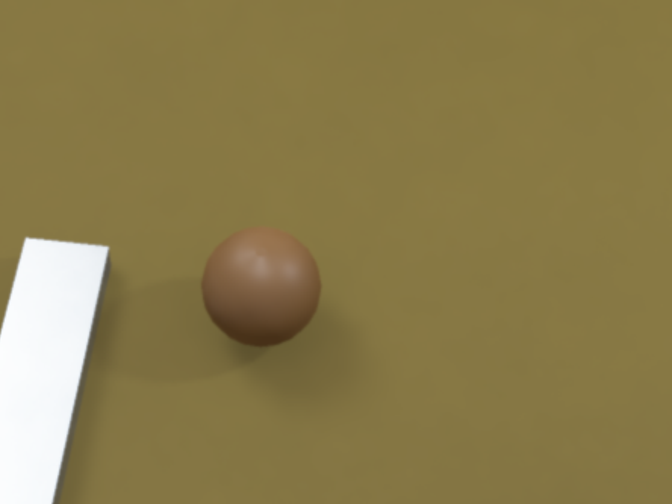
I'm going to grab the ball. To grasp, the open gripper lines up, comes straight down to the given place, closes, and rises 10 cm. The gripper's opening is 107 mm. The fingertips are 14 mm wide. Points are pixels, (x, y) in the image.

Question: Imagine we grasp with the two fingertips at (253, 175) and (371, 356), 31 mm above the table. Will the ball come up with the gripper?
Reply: No
